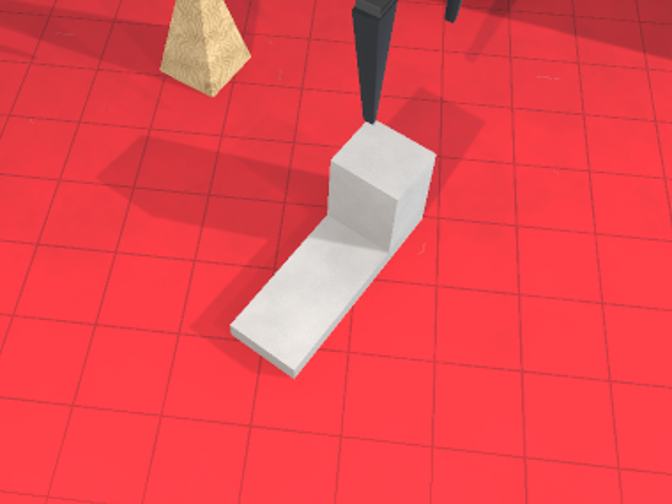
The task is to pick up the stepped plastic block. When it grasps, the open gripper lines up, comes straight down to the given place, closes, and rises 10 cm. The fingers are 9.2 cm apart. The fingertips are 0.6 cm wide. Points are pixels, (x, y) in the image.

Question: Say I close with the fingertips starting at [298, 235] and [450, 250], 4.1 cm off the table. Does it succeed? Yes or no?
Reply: No
